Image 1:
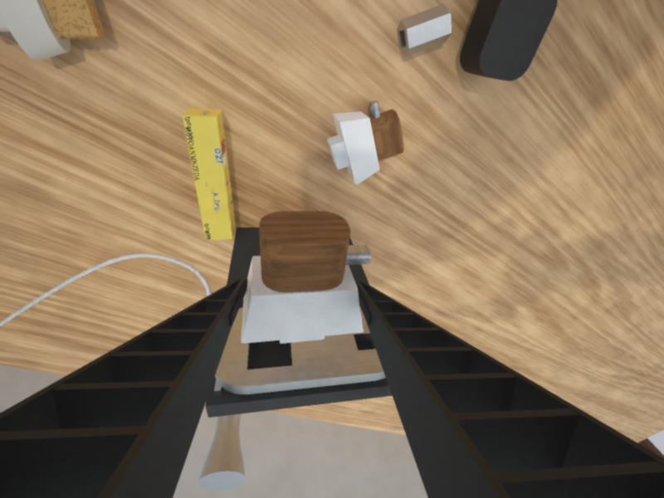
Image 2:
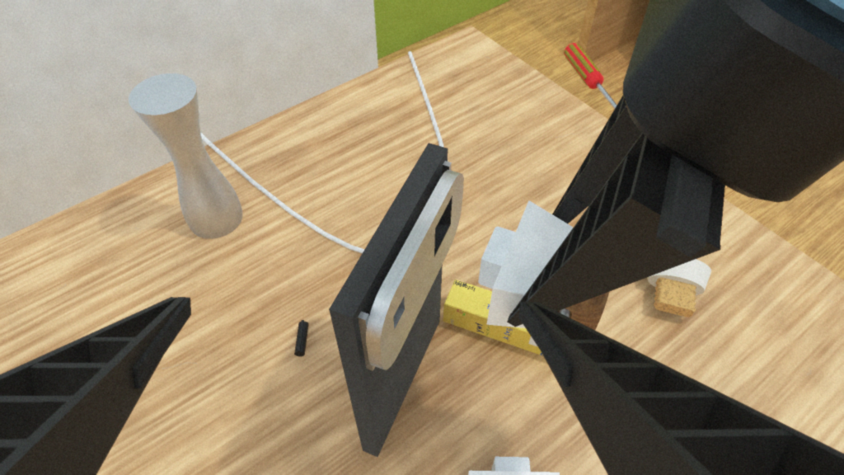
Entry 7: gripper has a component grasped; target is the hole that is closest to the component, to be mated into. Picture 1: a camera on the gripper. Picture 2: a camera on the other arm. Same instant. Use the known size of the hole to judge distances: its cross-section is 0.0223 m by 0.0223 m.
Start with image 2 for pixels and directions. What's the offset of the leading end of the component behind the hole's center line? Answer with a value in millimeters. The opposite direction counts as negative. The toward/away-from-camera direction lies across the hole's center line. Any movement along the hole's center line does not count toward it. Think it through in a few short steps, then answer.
Image 2: leading end at (486, 255), hole at (443, 226)
Image 1: leading end at (300, 325), hole at (270, 349)
Let g be the gap along the axis, d the offset away from image 2's camera, and s the offset downward in image 2
s ≈ 6.4 mm
In image 2 it looks 22.5 mm out along the axis: 0.98 g + 0.21 d = 22.5
In image 1 it looks 14.1 mm across the axis (right is positive): -0.58 d + 0.82 s = 14.1
Solving: g = 26.2 mm, d = -15.3 mm
=> -15.3
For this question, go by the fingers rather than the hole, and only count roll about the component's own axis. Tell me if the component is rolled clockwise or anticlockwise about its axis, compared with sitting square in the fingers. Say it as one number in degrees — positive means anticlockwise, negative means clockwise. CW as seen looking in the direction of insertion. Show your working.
Across its leading end, its midline runs from (479, 270) to (493, 239)
Square in the fingers, that would run from (480, 269) to (493, 241)
So it's rolled about 6° anticlockwise
=> +6
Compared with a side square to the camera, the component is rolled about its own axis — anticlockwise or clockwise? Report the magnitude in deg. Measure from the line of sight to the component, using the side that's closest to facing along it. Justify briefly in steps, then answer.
Across its leading end, its midline runs from (479, 270) to (493, 239)
Square to the camera, that would run from (480, 274) to (493, 235)
So it's rolled about 35° clockwise
=> clockwise, 35°
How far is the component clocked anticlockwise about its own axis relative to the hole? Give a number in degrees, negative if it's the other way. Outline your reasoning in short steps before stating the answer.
Across its leading end, its midline runs from (479, 270) to (493, 239)
Matched to the hole, that would run from (479, 270) to (493, 240)
So it's rolled about 1° anticlockwise
=> +1
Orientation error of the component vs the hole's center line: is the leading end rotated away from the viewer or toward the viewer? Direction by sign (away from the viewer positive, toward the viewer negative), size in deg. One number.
0
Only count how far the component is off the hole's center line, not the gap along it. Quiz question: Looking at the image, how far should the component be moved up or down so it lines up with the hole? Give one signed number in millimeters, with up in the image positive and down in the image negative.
+6.4 mm
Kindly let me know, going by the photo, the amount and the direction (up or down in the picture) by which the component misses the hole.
Down, 6.4 mm
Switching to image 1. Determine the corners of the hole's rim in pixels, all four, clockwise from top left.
(249, 334), (290, 331), (292, 365), (246, 369)
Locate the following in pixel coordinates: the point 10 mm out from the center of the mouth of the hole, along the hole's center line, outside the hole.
(269, 336)
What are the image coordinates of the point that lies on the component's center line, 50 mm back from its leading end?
(304, 234)
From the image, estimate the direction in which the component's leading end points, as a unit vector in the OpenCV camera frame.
[-0.10, 0.83, 0.55]
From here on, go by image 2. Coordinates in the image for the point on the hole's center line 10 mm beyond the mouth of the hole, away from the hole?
(462, 232)
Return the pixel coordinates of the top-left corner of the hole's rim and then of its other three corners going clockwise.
(452, 195), (450, 224), (434, 257), (435, 228)
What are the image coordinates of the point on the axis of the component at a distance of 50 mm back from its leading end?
(597, 291)
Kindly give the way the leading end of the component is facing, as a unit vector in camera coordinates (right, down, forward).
[-0.92, -0.31, 0.24]
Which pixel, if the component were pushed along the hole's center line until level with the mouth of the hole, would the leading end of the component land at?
(432, 237)
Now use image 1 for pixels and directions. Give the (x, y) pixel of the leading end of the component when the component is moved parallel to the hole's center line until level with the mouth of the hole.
(298, 360)
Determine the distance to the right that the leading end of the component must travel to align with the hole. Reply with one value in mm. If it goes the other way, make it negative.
-14.7
